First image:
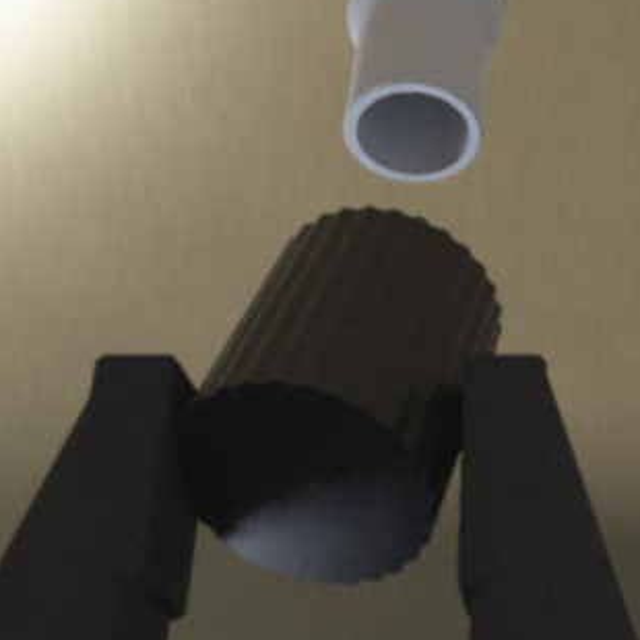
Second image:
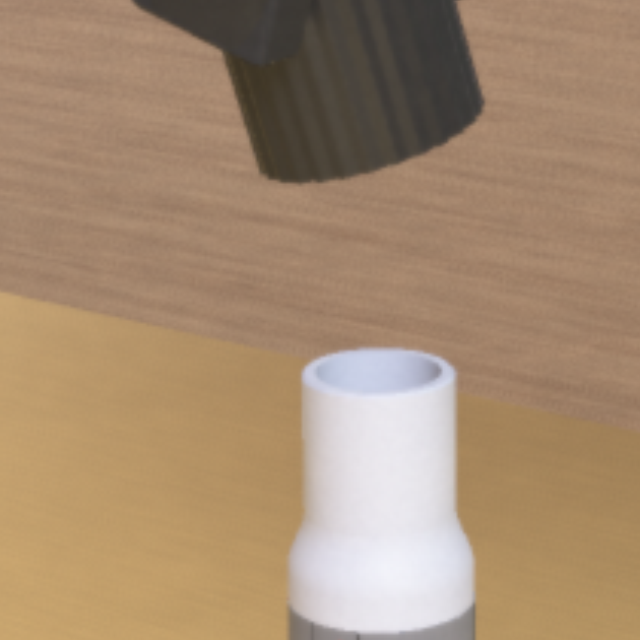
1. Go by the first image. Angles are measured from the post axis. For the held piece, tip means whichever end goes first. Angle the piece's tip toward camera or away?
toward
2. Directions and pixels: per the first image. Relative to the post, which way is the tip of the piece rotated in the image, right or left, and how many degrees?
Right, 12.8 degrees
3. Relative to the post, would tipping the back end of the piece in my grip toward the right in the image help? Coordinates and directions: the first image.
Yes
